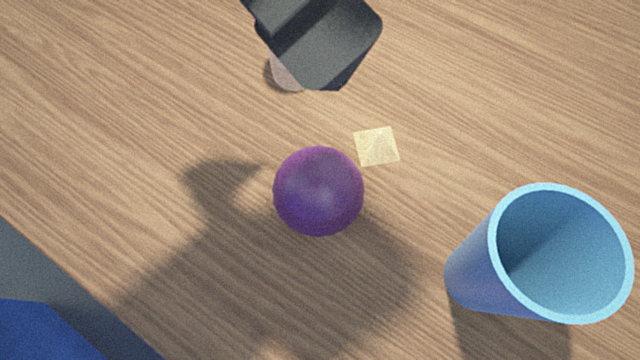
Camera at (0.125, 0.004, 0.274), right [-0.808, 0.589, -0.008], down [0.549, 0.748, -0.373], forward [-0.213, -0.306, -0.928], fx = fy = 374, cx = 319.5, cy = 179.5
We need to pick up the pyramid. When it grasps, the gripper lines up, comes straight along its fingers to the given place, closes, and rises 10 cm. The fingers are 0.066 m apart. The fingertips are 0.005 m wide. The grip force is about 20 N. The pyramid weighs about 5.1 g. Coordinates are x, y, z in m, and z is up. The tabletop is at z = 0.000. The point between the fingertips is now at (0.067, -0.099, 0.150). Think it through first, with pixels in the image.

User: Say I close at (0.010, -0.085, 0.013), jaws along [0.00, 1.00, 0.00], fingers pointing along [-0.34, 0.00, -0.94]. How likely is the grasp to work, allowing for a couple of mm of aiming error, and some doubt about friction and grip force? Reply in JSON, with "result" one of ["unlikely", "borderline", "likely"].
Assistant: Open fingertips: (348, 109) and (401, 169)
Their height above the table: 0.013 m
Way in: clear.
The fingers overlap it by 0.008 m from their tips.
They meet a corner or a slope.
That's too steep for friction to hold.
Answer: {"result": "unlikely"}
